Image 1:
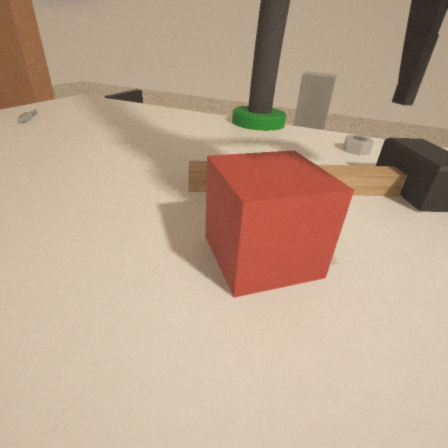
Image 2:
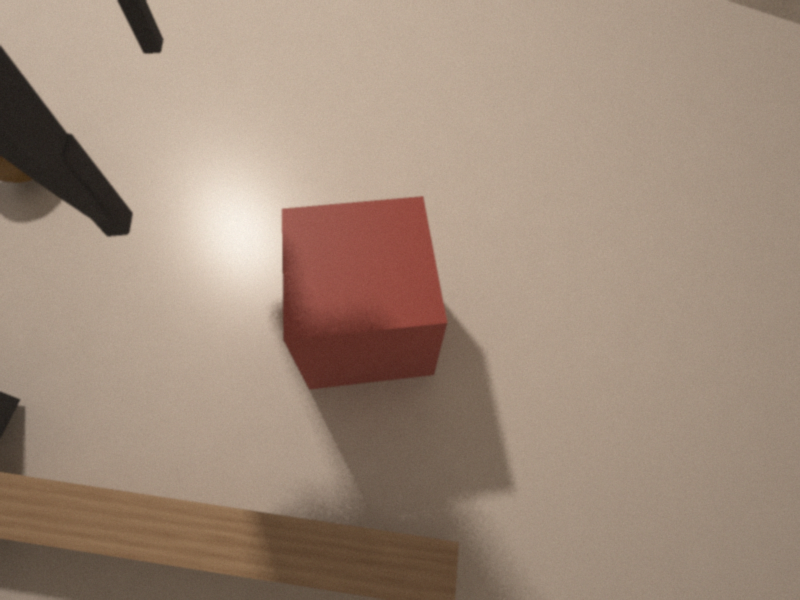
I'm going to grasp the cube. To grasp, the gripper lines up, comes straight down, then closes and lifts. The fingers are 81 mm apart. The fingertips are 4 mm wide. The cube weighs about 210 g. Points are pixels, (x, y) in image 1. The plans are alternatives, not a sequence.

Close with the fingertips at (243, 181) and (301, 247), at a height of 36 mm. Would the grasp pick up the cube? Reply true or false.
true

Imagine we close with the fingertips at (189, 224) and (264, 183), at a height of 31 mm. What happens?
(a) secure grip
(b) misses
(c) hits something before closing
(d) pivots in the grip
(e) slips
e

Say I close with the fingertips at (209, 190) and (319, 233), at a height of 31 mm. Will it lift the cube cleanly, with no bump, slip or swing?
No.
